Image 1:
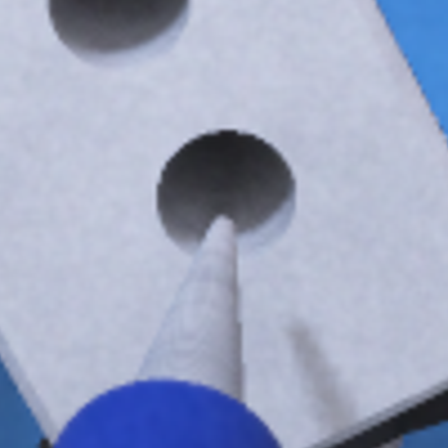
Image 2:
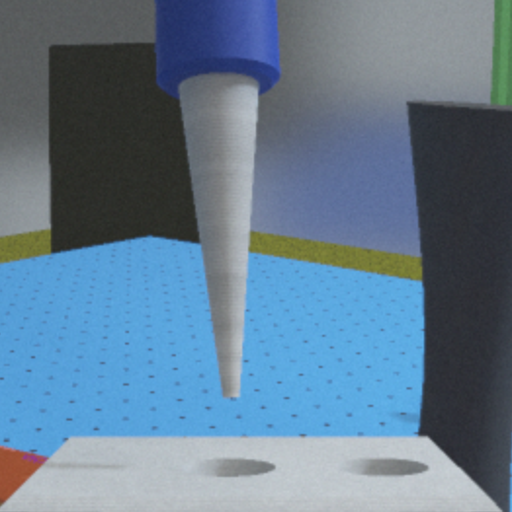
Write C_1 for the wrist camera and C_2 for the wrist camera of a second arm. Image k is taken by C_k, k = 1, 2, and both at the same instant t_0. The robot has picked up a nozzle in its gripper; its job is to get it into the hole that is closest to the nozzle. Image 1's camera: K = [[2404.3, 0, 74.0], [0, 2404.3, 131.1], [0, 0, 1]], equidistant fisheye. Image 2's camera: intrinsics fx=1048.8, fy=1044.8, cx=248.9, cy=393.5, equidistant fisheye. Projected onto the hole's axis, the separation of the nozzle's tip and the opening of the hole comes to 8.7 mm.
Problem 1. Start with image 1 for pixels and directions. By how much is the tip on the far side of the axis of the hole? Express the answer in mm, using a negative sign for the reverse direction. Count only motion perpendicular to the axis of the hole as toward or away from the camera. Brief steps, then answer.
Image 1: tip at (222, 229), hole at (226, 198)
Image 2: tip at (231, 397), hole at (228, 467)
Let g be the gap along the axis, d the offset away from image 1's camera, and s the offset to the right in image 1
s ≈ -0.7 mm
In image 1 it looks 2.5 mm out along the axis: 0.29 g + 0.96 d + 0.01 s = 2.5
In image 2 it looks 8.7 mm out along the axis: 0.98 g + 0.07 d - 0.18 s = 8.7
Solving: g = 8.8 mm, d = 0.0 mm
Answer: 0.0

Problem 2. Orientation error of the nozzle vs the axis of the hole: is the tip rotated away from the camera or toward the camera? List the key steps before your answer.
Tip at (222, 229)
30 mm back along its center line: (186, 405)
If it were straight, that would be at (241, 361)
The difference has a component of 37.7 px away from the camera
At about 13.44 px/mm, that's 37.7 / 13.44 = 2.8 mm
Its rear end leans asin(2.8 / 30) = 5° that way, so its tip points toward the camera
Answer: toward
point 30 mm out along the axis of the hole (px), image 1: (244, 319)
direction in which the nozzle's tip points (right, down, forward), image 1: [0.14, -0.37, 0.92]
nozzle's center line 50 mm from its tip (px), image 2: (216, 18)
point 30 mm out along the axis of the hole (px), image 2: (227, 225)
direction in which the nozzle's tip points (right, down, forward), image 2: [0.04, 1.00, -0.04]
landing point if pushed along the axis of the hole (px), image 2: (231, 466)
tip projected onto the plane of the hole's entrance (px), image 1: (218, 198)

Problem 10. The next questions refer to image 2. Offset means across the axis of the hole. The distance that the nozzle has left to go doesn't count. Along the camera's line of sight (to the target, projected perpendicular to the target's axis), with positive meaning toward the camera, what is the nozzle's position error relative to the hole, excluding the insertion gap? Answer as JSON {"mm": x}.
{"mm": -0.6}

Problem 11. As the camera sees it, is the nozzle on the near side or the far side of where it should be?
the far side
